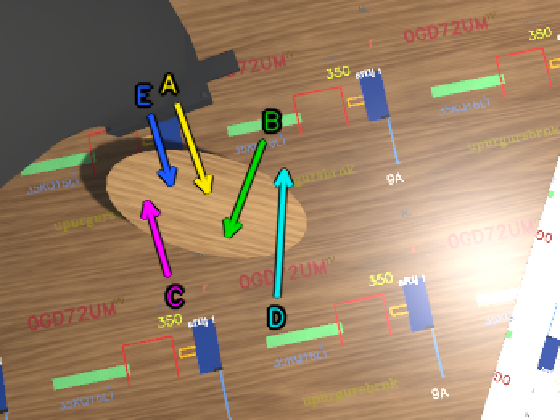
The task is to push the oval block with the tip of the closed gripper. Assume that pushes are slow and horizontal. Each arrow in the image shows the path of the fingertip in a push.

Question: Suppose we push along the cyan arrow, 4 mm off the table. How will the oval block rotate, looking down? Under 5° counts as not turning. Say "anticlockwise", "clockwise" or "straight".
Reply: anticlockwise
